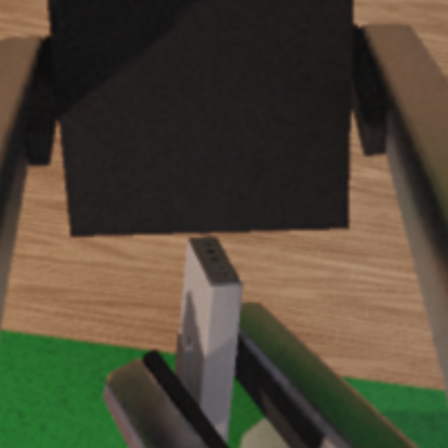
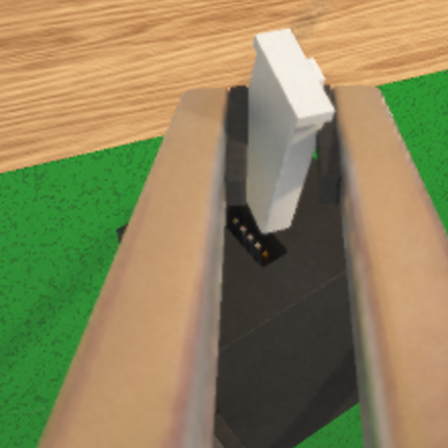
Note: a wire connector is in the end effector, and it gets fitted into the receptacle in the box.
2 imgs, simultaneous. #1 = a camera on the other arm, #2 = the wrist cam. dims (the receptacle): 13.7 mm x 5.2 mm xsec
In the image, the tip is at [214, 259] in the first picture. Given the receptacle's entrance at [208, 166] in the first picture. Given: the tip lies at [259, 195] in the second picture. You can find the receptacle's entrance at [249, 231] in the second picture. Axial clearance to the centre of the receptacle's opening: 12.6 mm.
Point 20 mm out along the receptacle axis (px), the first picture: [212, 284]
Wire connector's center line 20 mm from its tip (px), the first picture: [202, 386]
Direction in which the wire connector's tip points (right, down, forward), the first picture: [0.07, -0.96, -0.27]
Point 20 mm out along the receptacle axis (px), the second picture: [245, 146]
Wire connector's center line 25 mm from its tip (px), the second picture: [290, 83]
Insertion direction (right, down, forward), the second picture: [0.06, 0.72, 0.69]
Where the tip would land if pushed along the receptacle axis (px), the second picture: [261, 247]
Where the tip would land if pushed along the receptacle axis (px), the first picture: [211, 181]

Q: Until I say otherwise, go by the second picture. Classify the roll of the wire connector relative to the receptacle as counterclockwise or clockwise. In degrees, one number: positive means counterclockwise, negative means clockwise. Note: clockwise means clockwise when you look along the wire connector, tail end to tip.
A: -13

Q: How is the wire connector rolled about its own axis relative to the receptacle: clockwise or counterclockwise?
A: Clockwise

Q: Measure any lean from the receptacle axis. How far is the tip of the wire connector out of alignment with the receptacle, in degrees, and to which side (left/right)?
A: 11 degrees, left

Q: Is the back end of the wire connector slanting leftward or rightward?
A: It slants rightward.

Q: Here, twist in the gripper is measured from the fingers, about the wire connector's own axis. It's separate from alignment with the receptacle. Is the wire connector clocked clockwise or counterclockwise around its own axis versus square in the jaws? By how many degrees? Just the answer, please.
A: Counterclockwise, 22°

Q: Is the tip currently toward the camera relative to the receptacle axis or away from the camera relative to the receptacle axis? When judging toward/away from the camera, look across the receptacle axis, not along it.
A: Toward

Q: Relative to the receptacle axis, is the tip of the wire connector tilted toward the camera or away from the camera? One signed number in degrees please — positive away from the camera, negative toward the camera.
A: 4

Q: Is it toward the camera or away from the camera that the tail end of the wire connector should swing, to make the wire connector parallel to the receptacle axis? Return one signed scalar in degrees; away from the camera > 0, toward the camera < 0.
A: 4

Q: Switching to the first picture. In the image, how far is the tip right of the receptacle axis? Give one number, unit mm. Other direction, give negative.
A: 0.4

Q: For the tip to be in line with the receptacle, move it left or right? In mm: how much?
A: Left, 0.4 mm
